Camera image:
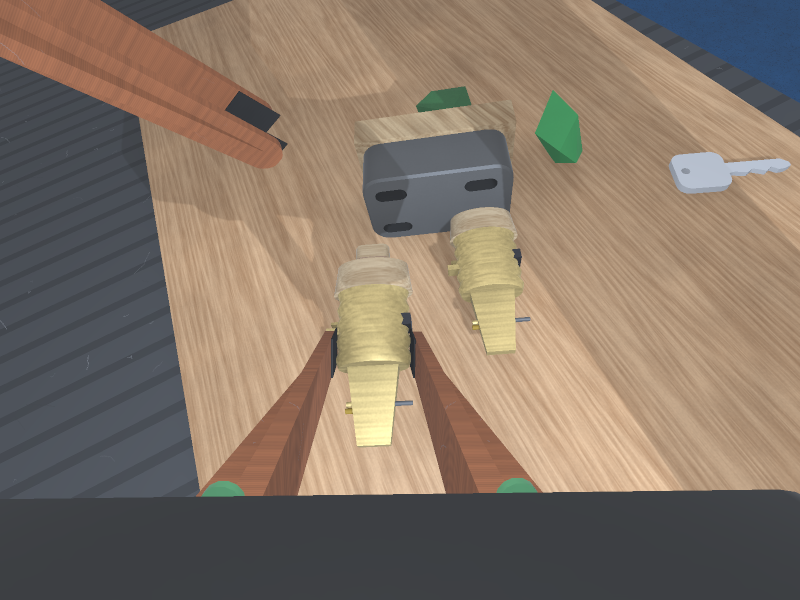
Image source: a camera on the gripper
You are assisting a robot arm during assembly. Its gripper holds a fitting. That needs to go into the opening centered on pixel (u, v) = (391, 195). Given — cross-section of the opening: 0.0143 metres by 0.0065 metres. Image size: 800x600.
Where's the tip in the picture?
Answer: (372, 248)

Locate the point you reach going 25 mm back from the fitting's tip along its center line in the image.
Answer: (373, 301)

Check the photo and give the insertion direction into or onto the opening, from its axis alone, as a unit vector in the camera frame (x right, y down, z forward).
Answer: [-0.02, -0.86, 0.52]

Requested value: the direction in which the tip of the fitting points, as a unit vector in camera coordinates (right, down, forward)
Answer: [-0.03, -0.89, 0.46]

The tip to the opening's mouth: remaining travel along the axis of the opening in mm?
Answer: 28.0 mm

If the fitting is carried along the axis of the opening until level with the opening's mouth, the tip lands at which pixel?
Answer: (373, 198)

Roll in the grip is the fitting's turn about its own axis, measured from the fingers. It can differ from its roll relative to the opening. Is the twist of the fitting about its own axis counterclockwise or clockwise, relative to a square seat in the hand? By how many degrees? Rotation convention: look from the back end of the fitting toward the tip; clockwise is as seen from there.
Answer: 8° counterclockwise

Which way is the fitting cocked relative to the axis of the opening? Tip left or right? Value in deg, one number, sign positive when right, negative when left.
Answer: -1

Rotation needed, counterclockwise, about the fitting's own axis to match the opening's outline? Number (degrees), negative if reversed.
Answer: 3

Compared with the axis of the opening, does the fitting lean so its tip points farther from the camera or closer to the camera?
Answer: Closer

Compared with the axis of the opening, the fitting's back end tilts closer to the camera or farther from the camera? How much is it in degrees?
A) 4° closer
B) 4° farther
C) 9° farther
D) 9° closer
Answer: B

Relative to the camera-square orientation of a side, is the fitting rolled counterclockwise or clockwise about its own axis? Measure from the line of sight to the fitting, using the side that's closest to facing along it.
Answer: Counterclockwise

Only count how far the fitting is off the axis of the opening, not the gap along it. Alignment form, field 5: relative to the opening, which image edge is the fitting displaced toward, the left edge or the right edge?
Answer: Left edge

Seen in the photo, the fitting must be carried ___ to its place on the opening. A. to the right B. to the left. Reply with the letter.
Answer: A

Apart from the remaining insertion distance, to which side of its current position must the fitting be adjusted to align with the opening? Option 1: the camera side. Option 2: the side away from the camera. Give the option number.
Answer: 1

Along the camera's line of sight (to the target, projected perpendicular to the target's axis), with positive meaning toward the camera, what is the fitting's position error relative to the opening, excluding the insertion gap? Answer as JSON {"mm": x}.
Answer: {"mm": -1.5}
